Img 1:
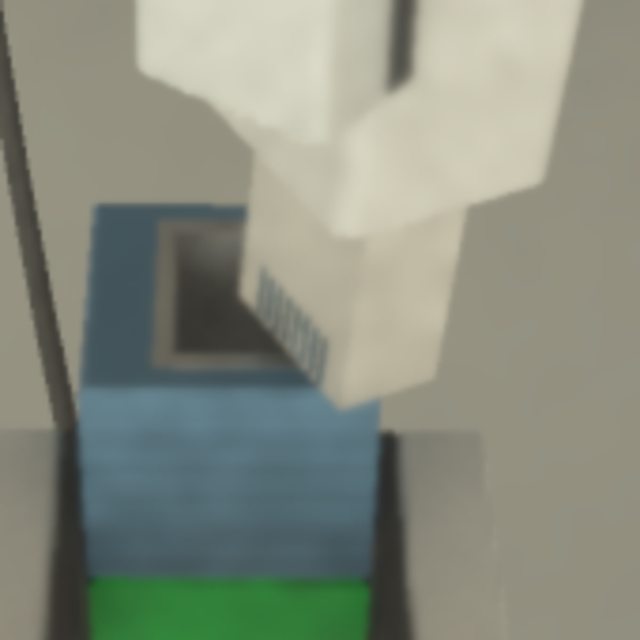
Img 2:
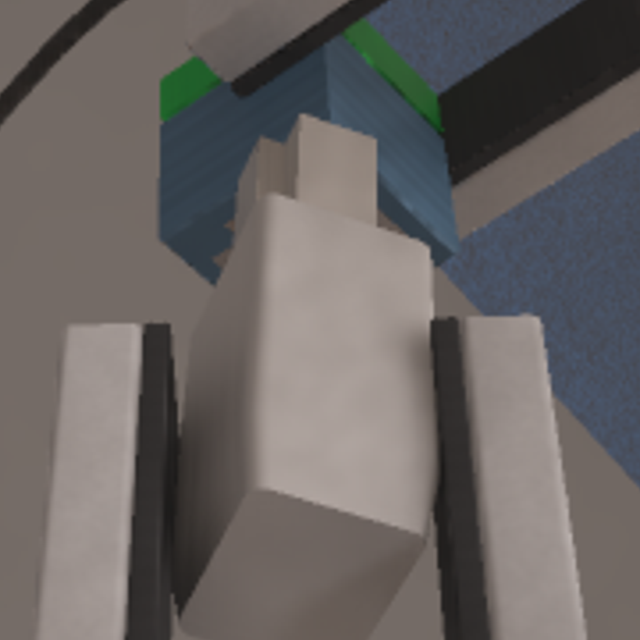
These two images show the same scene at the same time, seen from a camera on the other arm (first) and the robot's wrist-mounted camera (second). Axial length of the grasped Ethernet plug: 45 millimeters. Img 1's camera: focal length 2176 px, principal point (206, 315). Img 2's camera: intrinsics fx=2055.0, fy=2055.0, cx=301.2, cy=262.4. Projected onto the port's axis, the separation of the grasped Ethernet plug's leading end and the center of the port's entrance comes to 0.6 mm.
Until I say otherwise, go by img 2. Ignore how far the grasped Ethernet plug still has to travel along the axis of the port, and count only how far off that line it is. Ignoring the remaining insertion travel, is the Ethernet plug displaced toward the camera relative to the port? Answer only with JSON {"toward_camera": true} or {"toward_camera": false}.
{"toward_camera": true}
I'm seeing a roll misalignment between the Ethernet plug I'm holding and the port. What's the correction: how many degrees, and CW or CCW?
30° CW
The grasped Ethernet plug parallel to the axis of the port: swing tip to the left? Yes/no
Yes
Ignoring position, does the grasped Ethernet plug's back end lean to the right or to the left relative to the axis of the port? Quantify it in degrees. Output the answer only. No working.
Left, 3°
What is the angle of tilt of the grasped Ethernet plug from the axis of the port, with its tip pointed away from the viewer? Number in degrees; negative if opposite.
3
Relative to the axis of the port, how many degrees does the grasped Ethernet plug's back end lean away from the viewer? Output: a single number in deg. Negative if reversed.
-3
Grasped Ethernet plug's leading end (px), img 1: (334, 338)
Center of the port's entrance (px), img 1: (229, 291)
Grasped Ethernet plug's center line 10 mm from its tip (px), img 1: (354, 206)
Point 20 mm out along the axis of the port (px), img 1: (230, 19)
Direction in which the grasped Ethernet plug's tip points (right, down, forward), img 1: [-0.07, 0.77, 0.64]
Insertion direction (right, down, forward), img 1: [0.01, 0.76, 0.65]
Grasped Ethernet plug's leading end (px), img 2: (311, 178)
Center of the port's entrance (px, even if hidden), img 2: (310, 248)
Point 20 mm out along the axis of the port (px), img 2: (322, 418)
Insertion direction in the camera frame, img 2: [-0.04, -0.66, 0.75]
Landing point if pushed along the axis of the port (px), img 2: (311, 173)
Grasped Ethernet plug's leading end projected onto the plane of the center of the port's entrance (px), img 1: (334, 346)
